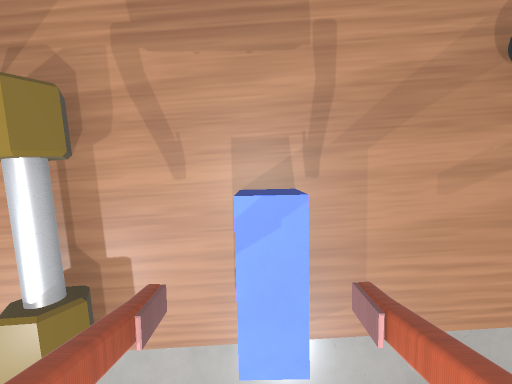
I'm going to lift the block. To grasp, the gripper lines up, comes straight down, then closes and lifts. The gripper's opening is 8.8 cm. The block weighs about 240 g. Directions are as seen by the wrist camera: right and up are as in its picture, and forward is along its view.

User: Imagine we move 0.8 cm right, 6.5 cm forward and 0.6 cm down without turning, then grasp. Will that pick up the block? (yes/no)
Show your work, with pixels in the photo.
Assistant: Open fingertips: (209, 268) and (330, 267)
Their height above the table: 1.8 cm
Way in: clear.
The fingers overlap it by 3.5 cm from their tips.
Width at the pads: 4.2 cm
Once gripped, the pads press on it head-on.
Weight: about 240 g
Center of mass: (270, 272), 0.1 cm horizontally from the middle of where it's gripped
The pads can hold that.
Answer: yes
